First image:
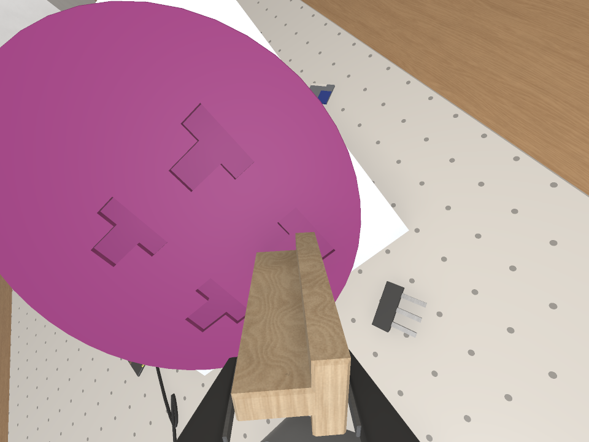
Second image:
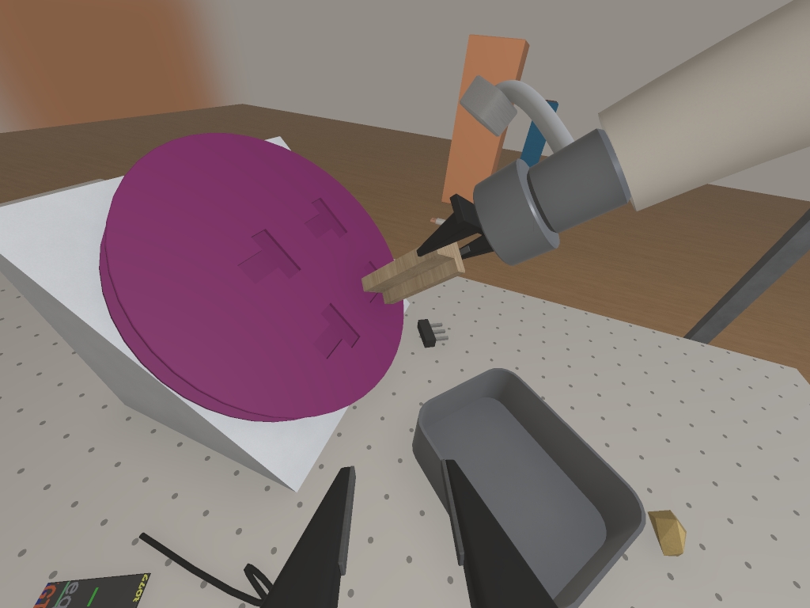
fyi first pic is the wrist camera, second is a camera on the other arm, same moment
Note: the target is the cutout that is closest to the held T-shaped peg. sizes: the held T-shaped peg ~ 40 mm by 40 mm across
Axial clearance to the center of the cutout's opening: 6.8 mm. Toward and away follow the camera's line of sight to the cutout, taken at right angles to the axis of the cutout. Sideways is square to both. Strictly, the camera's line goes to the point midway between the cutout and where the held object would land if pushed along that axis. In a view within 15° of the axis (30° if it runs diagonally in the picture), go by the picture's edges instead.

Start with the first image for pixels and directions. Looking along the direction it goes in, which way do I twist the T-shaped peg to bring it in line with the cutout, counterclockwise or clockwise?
Twist it 38° counterclockwise.

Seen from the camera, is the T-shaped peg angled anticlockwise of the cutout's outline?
No

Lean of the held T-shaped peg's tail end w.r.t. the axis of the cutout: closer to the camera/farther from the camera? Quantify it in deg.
1° farther

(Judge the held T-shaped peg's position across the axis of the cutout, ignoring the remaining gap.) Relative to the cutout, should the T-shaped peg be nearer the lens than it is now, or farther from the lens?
Nearer

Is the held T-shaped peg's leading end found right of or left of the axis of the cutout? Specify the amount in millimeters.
4.8 mm left

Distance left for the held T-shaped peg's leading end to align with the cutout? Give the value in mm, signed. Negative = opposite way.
-4.8
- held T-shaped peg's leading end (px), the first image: [286, 258]
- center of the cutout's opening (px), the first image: [292, 248]
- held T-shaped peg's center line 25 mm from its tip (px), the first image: [287, 280]
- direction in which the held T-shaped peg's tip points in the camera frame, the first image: [-0.05, -0.39, 0.92]
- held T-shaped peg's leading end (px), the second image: [375, 286]
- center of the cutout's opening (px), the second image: [373, 285]
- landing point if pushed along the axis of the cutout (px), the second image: [371, 288]
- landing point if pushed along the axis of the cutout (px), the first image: [286, 253]

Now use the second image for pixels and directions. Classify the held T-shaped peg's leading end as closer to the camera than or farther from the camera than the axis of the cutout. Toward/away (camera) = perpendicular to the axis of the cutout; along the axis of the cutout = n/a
closer

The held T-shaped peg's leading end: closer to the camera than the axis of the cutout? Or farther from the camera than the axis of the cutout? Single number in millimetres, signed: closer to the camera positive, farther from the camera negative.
6.2

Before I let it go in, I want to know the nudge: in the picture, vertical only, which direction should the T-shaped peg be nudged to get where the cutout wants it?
Up
